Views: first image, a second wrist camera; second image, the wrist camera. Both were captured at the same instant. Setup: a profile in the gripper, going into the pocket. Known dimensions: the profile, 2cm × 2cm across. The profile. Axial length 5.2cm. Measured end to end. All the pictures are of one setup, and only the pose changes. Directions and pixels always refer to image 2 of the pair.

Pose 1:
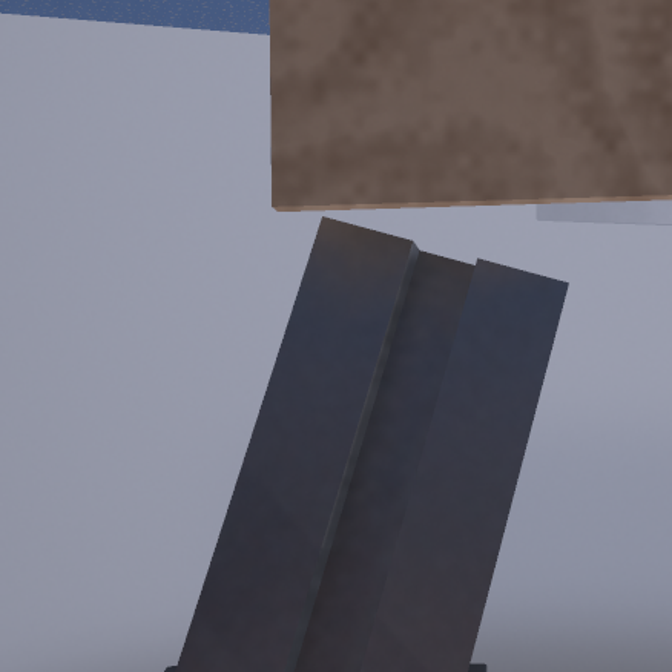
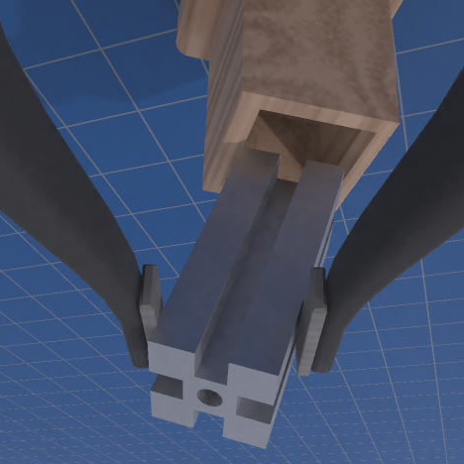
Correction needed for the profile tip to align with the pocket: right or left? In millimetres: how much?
Right, 1.2 mm
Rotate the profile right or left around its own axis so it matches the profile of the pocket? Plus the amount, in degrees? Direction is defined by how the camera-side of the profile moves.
Right, 15.0°
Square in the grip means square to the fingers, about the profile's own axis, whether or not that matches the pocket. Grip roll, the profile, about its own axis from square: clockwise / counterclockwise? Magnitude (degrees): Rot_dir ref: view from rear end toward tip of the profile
Clockwise, 2.4°
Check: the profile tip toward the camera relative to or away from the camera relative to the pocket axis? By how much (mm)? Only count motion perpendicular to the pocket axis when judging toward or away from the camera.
Away, 2.9 mm
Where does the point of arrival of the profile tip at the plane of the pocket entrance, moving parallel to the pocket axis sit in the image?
(287, 170)
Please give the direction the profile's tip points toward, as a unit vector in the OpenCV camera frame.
[0.32, -0.73, 0.61]
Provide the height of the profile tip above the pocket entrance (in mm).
7.1 mm

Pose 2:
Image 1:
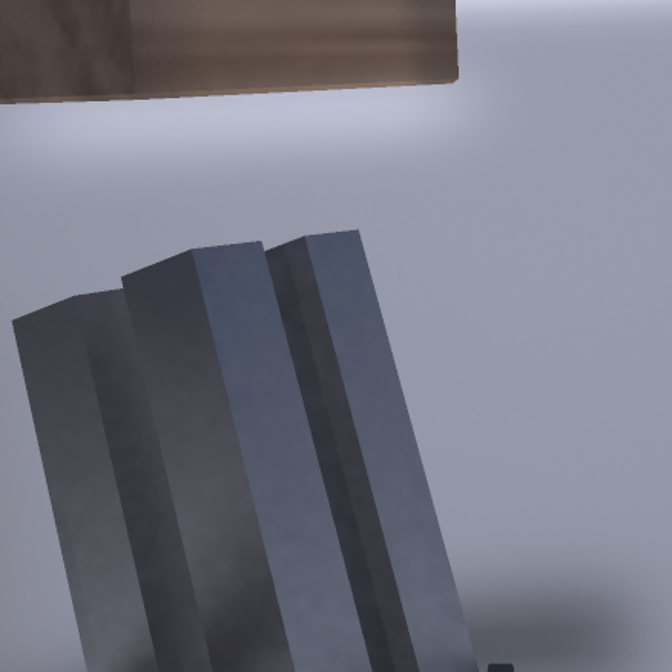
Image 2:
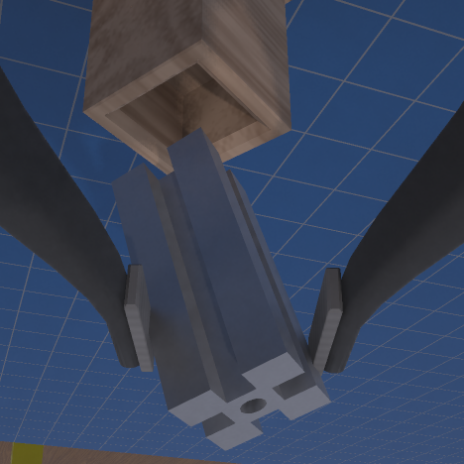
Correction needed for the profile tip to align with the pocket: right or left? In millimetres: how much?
Right, 1.3 mm
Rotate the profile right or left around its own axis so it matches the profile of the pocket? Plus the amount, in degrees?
Left, 11.2°
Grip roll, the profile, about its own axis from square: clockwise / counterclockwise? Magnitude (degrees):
Counterclockwise, 26.8°
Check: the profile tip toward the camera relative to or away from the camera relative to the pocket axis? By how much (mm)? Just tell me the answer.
Away, 1.3 mm
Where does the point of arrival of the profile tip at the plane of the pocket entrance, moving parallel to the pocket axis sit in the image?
(182, 126)
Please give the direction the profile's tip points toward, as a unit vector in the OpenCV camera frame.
[-0.23, -0.79, 0.57]
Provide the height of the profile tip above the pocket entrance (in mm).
14.9 mm
